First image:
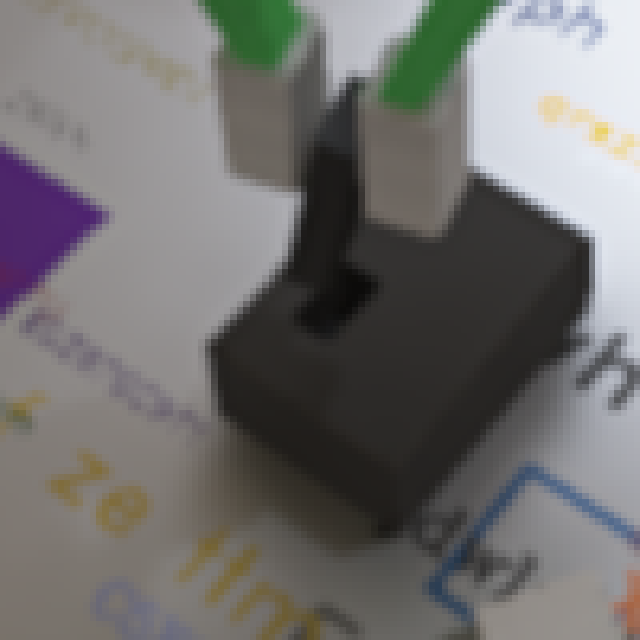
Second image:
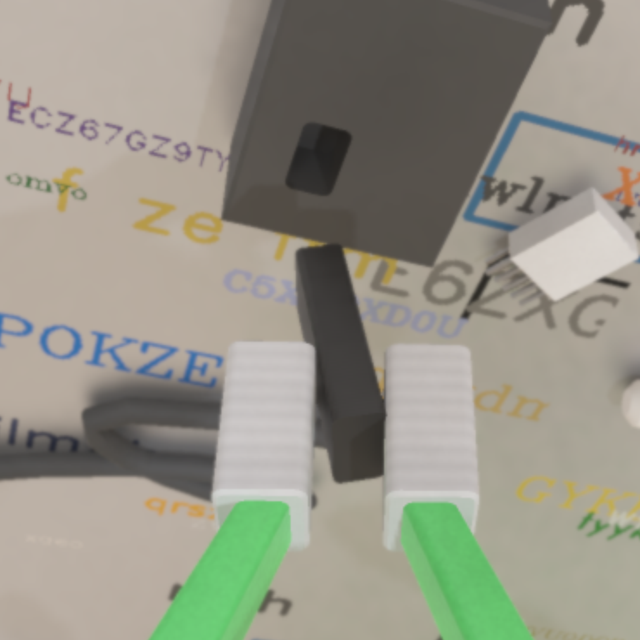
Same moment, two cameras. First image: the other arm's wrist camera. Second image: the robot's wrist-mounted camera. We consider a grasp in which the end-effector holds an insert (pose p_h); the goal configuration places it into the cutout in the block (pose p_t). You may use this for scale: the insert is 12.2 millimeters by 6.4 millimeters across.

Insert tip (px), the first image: [320, 252]
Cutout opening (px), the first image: [336, 301]
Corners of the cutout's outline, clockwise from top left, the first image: [345, 259], [384, 283], [327, 345], [288, 319]
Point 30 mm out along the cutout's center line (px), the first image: [324, 169]
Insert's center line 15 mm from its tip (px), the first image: [337, 185]
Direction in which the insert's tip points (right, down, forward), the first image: [-0.16, 0.65, 0.74]
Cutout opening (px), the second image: [317, 160]
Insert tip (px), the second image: [319, 279]
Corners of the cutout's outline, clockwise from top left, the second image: [305, 120], [354, 132], [329, 198], [282, 186]
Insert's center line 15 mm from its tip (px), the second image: [338, 359]
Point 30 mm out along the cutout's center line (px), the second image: [309, 317]
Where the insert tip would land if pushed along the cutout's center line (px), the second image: [324, 187]
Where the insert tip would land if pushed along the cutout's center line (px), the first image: [328, 331]

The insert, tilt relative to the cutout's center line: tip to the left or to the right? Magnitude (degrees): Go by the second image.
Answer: 11° left

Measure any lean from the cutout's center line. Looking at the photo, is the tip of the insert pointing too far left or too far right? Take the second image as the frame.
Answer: It's pointing too far left.

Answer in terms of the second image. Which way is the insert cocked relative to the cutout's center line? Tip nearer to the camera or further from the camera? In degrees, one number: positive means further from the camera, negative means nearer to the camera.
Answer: 4

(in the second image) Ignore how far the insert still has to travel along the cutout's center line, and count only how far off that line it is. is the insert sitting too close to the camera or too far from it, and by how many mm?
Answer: too far from the camera, 5 mm

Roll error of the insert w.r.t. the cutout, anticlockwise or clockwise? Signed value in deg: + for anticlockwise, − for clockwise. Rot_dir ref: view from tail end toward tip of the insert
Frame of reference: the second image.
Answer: 16

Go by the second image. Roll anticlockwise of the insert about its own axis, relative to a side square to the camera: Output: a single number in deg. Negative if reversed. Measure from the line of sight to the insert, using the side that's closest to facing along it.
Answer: -9

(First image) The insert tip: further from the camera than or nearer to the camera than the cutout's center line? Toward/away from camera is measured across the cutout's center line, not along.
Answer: Nearer

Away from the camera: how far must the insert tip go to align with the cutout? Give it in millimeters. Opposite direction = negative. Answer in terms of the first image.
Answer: 5
